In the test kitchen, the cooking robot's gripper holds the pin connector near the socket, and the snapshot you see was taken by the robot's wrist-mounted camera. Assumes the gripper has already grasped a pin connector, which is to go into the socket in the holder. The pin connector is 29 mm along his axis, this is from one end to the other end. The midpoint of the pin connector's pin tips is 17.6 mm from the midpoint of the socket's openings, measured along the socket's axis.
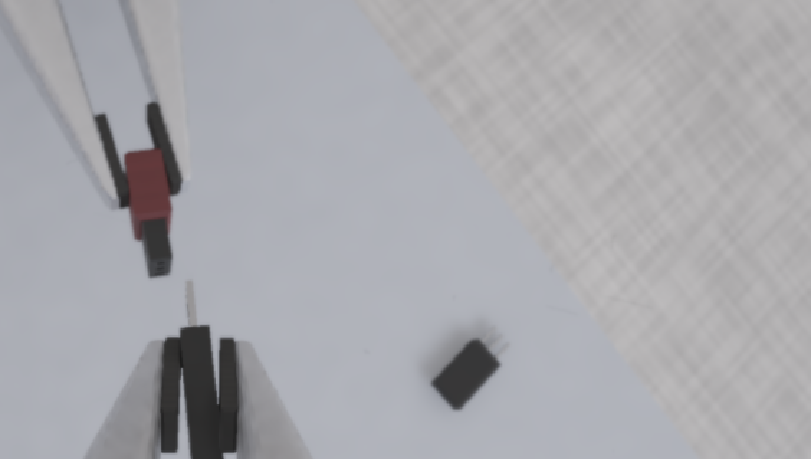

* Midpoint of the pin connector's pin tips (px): (189, 288)
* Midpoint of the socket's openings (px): (160, 268)
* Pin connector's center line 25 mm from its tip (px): (205, 447)
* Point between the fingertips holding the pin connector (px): (199, 357)
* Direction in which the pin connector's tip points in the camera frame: [-0.12, -0.93, 0.33]
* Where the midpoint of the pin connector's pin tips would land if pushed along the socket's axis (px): (169, 185)
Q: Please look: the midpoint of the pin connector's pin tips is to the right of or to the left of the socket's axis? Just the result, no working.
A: Right
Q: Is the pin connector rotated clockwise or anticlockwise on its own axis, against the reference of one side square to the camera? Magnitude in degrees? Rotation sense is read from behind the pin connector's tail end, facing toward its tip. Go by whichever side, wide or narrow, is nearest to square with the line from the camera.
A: Clockwise, 2°
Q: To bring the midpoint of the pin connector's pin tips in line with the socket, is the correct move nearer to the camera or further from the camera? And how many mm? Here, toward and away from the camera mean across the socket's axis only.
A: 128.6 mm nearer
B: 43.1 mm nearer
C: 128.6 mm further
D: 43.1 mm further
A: D
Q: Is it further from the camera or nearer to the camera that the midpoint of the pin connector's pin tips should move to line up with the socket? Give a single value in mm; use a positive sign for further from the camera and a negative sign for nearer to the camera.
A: 43.1
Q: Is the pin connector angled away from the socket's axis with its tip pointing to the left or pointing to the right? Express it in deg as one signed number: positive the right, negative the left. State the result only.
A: 4
